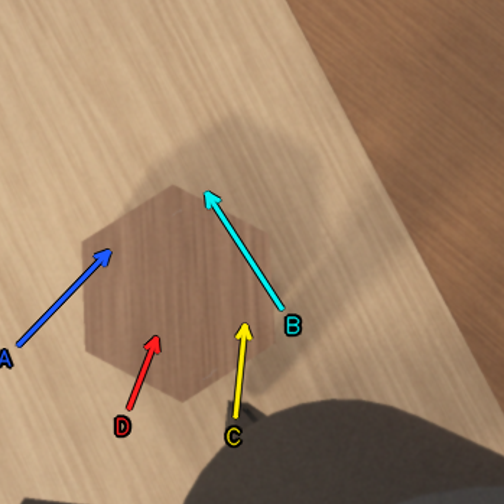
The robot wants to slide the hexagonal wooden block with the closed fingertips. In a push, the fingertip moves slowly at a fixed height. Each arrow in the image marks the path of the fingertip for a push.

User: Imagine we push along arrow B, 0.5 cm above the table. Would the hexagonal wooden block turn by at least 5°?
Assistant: Yes.
